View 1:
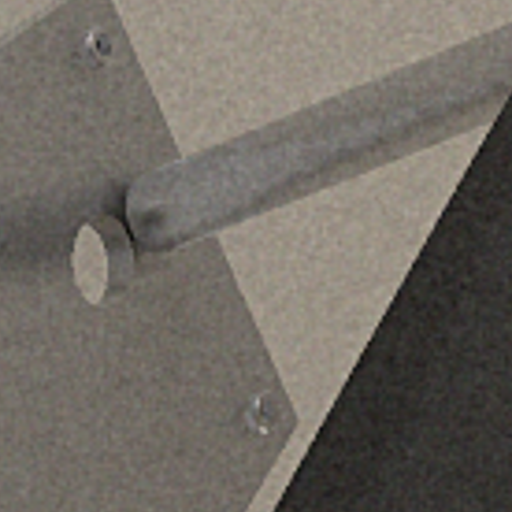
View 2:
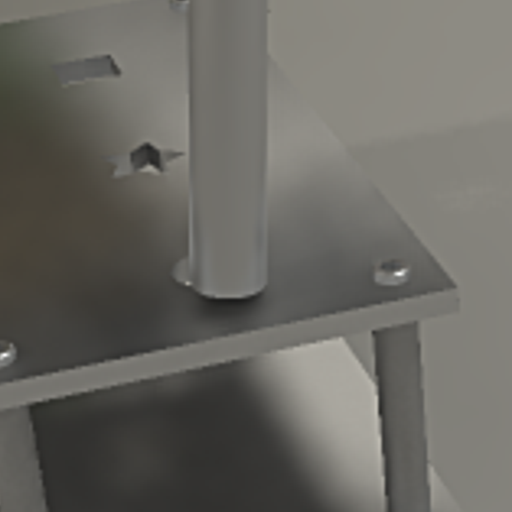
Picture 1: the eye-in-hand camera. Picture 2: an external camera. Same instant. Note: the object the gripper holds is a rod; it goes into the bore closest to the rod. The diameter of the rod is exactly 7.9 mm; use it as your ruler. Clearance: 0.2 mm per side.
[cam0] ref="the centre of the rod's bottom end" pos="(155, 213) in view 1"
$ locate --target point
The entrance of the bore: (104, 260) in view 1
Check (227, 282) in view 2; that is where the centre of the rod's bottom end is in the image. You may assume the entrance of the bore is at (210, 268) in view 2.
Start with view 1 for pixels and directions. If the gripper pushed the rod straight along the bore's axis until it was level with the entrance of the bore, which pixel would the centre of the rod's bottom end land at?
(142, 216)
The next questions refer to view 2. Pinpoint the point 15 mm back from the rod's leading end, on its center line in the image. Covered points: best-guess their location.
(227, 146)
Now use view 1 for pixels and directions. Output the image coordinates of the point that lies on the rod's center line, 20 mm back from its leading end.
(328, 142)
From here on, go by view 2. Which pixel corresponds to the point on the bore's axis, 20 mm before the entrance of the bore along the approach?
(188, 93)
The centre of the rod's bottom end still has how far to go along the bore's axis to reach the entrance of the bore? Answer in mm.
1.5 mm
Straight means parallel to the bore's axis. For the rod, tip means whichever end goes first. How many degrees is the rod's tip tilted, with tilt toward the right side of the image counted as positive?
-6°
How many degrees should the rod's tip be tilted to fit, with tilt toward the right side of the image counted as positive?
6°
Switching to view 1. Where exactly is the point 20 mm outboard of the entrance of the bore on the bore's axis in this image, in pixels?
(295, 207)
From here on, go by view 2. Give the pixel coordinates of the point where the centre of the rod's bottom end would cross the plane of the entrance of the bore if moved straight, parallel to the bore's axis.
(229, 295)
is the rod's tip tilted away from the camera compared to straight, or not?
no
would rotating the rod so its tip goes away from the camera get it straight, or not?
yes
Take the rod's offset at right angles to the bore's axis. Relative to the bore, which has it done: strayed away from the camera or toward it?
toward
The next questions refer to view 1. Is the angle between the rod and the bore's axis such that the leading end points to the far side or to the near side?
Far side
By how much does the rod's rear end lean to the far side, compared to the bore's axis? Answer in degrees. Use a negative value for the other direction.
-3
